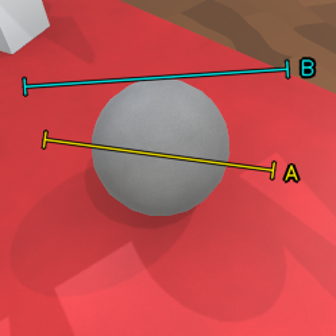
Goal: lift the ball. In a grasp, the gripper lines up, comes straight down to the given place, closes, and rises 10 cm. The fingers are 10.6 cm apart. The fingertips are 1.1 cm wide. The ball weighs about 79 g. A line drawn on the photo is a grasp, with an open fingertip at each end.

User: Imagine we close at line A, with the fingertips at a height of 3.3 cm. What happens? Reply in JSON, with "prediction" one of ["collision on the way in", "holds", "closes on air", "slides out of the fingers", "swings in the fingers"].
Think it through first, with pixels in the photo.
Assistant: Open fingertips: (44, 139) and (273, 170)
Way in: clear.
The fingers overlap it by 3.0 cm from their tips.
Width at the pads: 6.2 cm
Once gripped, the pads press on it about 15° from head-on.
Weight: about 79 g
Center of mass: (161, 146), 0.7 cm horizontally from the middle of where it's gripped
The pads can hold that.
Answer: {"prediction": "holds"}
